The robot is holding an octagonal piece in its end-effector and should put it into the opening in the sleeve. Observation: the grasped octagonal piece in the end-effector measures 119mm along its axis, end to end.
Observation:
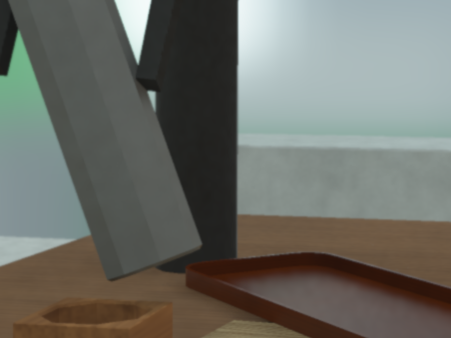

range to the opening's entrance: 43.1 cm
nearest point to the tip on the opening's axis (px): (95, 269)

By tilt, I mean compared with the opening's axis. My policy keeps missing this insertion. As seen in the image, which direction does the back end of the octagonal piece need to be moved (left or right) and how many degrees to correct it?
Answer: Right, 19 degrees

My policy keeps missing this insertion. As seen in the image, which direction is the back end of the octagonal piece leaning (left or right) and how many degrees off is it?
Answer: Left, 19 degrees

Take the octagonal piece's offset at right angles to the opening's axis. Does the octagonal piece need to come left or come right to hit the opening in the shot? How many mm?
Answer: Left, 21.4 mm

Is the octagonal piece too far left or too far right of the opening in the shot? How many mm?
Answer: Right, 21.4 mm

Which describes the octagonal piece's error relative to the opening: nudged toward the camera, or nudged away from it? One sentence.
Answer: It's nudged away from the camera.
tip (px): (156, 265)

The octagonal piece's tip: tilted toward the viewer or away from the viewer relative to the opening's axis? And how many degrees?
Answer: 9 degrees toward

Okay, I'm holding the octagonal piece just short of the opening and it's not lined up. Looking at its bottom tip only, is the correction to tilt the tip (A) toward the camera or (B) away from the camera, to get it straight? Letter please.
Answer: B
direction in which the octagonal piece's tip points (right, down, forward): [0.34, 0.94, -0.04]
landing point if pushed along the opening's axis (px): (156, 305)
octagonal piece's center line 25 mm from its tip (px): (133, 200)
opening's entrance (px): (95, 311)

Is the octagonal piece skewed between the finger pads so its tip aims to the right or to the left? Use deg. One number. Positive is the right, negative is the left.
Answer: 26
